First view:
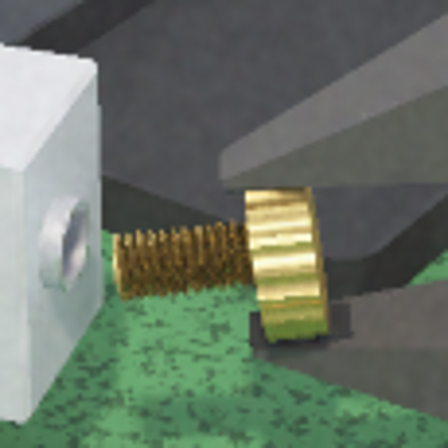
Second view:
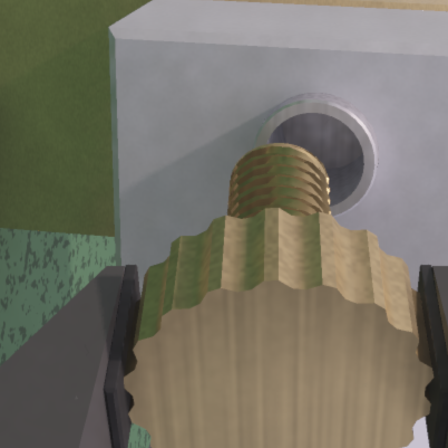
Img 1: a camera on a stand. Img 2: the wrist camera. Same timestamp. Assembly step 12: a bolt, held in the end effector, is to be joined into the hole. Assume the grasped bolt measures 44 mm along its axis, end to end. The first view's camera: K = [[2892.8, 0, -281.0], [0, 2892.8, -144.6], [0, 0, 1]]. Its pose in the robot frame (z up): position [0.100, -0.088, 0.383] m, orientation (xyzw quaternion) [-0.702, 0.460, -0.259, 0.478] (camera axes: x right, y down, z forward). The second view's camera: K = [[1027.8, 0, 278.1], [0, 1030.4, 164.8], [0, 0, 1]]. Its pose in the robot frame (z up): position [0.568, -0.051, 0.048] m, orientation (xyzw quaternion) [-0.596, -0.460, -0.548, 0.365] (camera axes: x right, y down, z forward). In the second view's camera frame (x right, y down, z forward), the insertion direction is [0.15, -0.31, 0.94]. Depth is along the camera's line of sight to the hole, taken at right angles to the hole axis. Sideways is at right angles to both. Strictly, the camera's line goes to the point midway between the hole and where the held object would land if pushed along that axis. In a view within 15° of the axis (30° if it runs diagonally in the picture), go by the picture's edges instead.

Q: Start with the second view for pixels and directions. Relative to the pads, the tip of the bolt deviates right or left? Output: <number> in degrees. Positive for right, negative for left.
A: 0
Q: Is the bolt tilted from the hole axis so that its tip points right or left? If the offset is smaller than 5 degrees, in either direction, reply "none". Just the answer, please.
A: Left
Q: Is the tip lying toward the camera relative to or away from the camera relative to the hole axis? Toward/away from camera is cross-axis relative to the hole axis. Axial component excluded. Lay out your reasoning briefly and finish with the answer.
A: The second view: tip at (278, 181), hole at (313, 161)
The first view: tip at (117, 268), hole at (75, 244)
Let g be the gap along the axis, d the offset away from the second view's camera, and s the offset to the right in the second view
s ≈ -4.0 mm
In the second view it looks 4.9 mm out along the axis: 0.33 g + 0.94 d + 0.03 s = 4.9
In the first view it looks 10.1 mm out along the axis: 0.95 g + 0.29 d - 0.07 s = 10.1
Solving: g = 9.8 mm, d = 1.9 mm
Answer: Away
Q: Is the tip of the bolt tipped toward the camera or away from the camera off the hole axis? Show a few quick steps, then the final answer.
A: Tip at (278, 181)
30 mm back along its center line: (278, 315)
If it were straight, that would be at (245, 255)
The difference has a component of 47.6 px away from the camera
At about 6.78 px/mm, that's 47.6 / 6.78 = 7.0 mm
Its rear end leans asin(7.0 / 30) = 13° that way, so its tip points toward the camera
Answer: Toward
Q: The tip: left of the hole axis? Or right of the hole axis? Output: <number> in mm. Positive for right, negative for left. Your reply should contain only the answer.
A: -4.0
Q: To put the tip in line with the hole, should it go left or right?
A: Right
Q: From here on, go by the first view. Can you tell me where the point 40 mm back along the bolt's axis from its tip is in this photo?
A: (298, 248)
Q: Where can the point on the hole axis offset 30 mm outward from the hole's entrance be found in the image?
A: (204, 269)
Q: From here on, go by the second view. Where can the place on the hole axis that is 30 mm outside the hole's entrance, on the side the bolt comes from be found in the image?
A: (288, 227)
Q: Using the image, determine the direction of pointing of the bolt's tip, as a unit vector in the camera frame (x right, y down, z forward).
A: [0.00, -0.59, 0.81]
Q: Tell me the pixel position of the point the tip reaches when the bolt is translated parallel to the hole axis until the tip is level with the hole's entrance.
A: (287, 162)
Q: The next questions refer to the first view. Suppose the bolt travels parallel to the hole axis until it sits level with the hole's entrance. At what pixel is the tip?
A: (76, 260)
